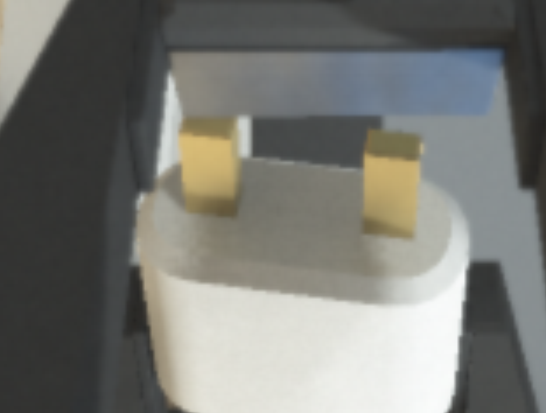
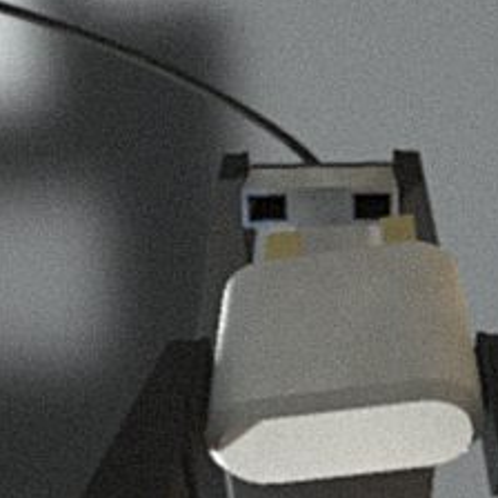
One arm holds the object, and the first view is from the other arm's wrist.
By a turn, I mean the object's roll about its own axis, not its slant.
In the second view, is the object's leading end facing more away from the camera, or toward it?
away
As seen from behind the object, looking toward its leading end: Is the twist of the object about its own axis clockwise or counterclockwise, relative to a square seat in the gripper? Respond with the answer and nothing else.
counterclockwise
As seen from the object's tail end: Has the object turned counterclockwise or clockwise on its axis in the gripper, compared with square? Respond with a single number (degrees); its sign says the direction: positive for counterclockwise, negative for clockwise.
9
